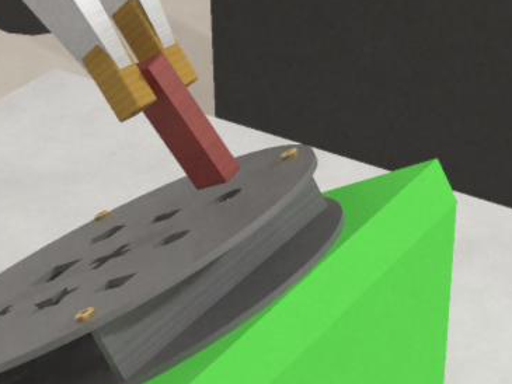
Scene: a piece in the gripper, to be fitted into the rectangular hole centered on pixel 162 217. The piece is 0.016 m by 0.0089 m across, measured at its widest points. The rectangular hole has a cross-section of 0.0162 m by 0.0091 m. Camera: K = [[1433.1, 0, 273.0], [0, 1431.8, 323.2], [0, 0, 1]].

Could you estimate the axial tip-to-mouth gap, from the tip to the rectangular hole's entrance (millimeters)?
8 mm
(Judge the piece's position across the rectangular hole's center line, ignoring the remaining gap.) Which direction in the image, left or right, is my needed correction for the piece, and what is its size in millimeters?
Left, 24 mm
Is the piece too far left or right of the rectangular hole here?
right
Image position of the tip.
(219, 179)
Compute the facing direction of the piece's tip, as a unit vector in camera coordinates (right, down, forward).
[0.53, 0.75, 0.39]
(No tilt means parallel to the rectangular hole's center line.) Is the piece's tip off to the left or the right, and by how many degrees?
The right, 7°
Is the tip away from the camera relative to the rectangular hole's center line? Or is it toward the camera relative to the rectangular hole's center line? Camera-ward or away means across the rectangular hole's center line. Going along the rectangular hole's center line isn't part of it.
toward
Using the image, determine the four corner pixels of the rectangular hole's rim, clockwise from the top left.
(140, 227), (155, 216), (184, 207), (169, 218)
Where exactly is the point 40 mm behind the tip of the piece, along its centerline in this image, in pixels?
(154, 85)
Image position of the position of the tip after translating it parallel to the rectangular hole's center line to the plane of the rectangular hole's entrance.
(229, 199)
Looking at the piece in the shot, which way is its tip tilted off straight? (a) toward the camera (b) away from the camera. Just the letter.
b
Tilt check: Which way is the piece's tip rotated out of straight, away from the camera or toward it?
The tip is rotated 7° away from the camera.
